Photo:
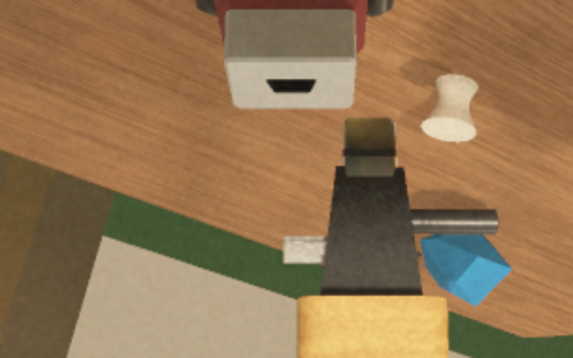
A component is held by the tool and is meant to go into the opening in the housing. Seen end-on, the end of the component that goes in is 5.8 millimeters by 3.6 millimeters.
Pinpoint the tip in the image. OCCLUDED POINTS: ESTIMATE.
[368, 122]
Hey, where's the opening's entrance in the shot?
[291, 86]
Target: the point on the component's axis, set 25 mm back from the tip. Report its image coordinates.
[370, 350]
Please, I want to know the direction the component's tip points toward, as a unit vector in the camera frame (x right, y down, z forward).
[0.00, -0.97, 0.23]
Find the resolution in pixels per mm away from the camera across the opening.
3.8
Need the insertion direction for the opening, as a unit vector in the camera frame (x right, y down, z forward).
[0.00, -0.95, 0.31]
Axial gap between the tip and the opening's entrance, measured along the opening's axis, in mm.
7 mm
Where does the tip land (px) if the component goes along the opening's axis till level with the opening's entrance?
[367, 62]
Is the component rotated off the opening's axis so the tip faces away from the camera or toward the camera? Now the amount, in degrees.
Toward, 4.8°
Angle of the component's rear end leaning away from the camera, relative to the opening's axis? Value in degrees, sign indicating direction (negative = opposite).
4.8
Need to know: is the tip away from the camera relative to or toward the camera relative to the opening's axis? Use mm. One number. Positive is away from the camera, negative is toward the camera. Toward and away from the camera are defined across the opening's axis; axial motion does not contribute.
-6
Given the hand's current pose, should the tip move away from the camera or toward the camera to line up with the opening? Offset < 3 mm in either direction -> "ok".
Away
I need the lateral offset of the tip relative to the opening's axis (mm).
11 mm
